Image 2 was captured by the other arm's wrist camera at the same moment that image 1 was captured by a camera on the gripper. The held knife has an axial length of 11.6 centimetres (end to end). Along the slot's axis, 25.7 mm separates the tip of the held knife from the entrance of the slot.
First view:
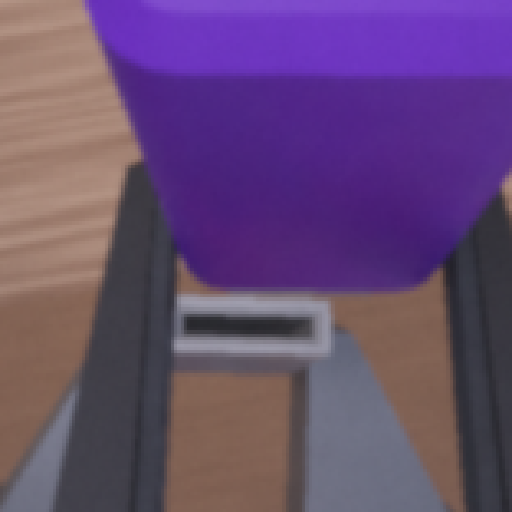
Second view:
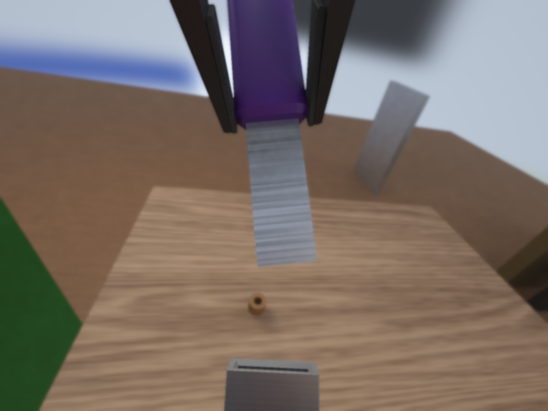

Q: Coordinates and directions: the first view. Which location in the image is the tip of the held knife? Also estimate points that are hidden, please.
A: (299, 292)
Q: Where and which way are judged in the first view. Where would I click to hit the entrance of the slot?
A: (248, 325)
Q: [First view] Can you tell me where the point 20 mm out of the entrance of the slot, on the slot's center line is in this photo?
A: (268, 306)
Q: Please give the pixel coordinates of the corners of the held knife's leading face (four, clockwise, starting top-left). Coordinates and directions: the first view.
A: (229, 288), (369, 289), (369, 296), (229, 295)
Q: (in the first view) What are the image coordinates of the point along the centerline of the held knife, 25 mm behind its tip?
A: (304, 259)
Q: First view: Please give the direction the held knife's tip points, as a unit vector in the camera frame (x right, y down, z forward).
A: [0.01, 0.33, 0.94]
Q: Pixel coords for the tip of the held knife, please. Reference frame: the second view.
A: (287, 264)
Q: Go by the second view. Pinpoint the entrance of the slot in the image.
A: (273, 366)
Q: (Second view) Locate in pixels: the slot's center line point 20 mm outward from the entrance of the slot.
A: (276, 284)
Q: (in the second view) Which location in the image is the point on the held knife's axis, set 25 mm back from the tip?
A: (278, 180)
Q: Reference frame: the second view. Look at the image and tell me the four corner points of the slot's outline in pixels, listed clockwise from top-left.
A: (238, 361), (307, 365), (309, 370), (236, 366)
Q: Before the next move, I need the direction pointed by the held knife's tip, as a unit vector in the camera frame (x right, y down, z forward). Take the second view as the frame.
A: [0.10, 0.97, -0.20]
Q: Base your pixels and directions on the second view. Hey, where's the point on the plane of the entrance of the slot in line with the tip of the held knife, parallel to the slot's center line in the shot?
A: (284, 364)
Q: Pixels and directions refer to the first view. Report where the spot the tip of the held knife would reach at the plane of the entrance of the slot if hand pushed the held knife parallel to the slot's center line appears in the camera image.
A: (269, 318)
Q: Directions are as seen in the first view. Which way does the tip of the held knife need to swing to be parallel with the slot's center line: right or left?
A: left
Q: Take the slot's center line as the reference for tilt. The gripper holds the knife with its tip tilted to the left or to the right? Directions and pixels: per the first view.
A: The tip is tilted to the right.
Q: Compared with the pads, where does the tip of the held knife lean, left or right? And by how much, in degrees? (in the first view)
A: 0°
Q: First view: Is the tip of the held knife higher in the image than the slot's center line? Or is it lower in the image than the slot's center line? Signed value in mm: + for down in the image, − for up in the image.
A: -1.0
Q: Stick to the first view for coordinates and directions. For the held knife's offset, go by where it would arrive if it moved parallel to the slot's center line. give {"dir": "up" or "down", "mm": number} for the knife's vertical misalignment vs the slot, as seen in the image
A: {"dir": "up", "mm": 1.0}
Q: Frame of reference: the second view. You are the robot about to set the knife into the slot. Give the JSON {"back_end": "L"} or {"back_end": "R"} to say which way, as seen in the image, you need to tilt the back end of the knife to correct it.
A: {"back_end": "R"}
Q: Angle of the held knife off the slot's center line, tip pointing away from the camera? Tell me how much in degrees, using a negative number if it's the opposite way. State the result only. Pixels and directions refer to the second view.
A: 1
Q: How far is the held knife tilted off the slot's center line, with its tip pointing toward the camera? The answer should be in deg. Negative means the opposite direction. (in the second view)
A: -1
